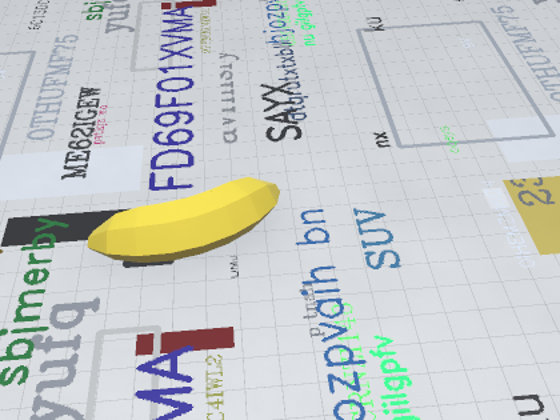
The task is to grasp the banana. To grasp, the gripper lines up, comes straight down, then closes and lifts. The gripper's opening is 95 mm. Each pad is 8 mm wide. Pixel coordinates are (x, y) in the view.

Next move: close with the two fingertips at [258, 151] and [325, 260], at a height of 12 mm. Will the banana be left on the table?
Yes.
